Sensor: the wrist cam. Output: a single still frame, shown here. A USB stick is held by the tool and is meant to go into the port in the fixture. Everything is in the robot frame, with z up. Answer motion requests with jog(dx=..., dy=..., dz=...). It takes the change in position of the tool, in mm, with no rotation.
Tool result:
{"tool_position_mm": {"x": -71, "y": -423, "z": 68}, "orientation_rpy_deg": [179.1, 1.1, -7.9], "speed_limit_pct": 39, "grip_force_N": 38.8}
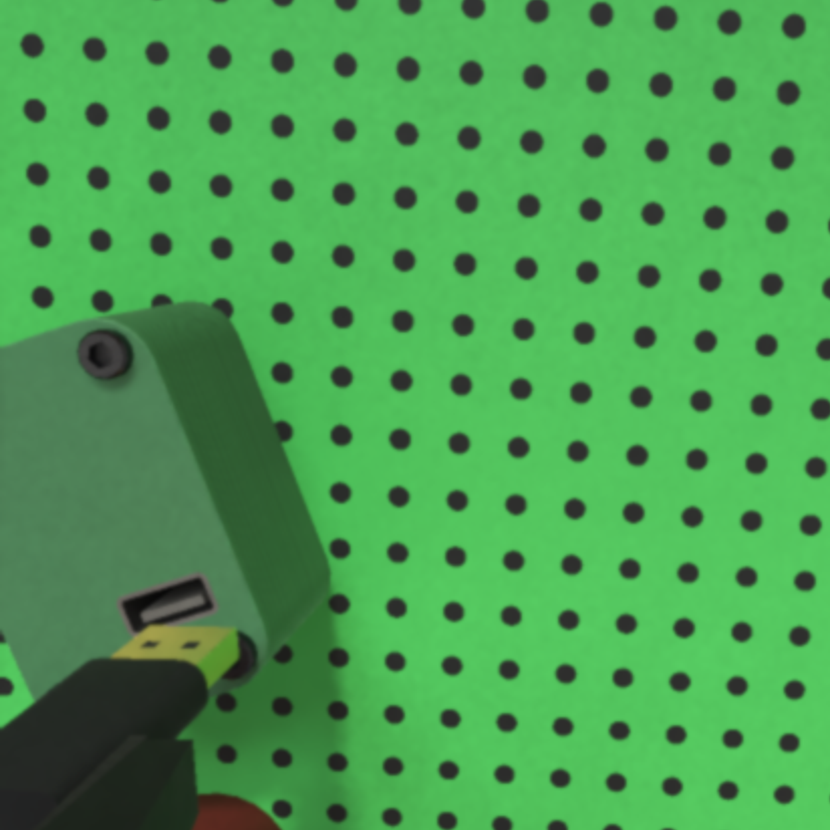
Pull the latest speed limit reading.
39%

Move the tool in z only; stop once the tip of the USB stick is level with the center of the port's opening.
jog(dx=0, dy=0, dz=-10)
